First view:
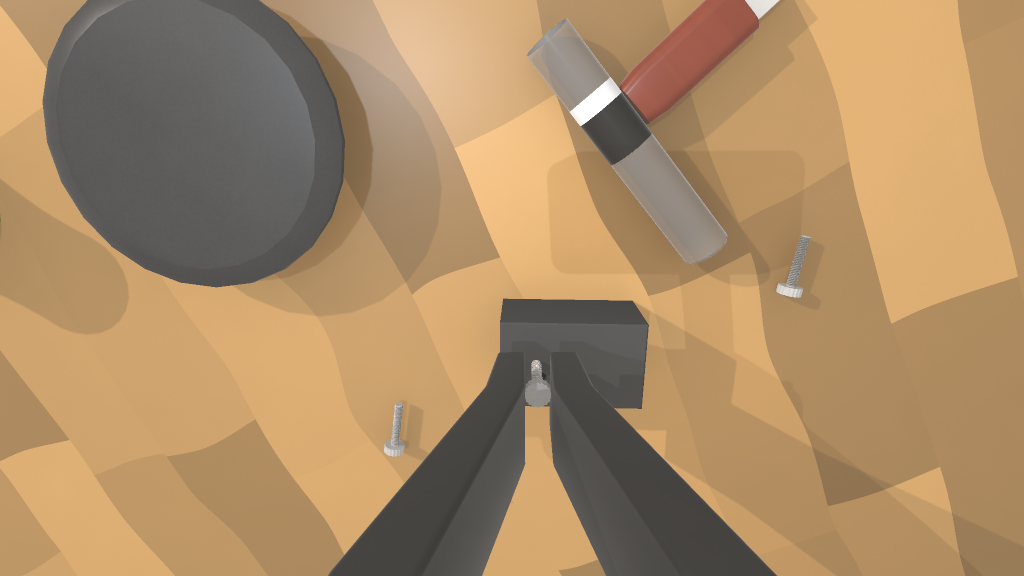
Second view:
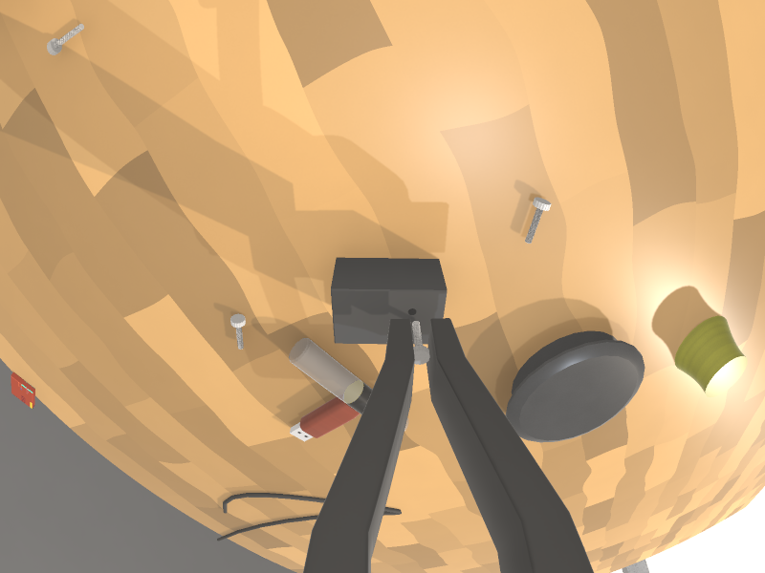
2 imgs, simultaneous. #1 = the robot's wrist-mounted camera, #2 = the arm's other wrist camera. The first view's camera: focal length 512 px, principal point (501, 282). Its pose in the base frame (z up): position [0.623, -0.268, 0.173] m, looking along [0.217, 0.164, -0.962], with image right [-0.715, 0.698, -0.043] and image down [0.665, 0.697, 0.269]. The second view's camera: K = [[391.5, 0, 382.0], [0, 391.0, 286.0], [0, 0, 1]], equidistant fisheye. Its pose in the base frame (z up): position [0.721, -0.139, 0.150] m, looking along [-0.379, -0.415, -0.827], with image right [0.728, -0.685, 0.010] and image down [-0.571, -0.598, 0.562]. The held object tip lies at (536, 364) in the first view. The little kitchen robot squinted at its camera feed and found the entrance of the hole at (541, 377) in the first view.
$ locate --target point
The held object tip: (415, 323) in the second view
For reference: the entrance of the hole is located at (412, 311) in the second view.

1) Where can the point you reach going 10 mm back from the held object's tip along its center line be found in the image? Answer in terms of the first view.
(537, 379)

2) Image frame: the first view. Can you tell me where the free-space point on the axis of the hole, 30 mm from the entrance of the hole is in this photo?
(545, 432)

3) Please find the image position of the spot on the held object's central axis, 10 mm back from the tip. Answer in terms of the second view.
(418, 340)

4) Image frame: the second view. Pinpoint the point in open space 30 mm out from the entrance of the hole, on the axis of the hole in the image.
(418, 368)

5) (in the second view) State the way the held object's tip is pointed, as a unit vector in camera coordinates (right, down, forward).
[-0.01, -0.56, 0.83]

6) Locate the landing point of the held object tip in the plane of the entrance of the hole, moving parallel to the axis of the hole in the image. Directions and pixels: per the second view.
(415, 321)

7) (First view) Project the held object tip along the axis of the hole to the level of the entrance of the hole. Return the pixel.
(536, 362)

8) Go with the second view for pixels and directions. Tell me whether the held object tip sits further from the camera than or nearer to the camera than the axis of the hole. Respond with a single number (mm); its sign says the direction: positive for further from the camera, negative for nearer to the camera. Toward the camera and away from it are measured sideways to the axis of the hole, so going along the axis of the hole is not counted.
5

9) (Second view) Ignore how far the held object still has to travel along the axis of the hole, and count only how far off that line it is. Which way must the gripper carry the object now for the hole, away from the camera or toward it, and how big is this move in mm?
Toward the camera, 5 mm.

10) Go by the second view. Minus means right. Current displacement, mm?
-1 mm

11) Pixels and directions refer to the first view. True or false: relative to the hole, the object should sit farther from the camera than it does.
True

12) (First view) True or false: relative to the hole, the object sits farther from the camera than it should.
False

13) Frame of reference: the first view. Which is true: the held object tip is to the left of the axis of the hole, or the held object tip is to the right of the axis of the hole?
left

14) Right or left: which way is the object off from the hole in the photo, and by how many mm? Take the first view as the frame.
Left, 1 mm
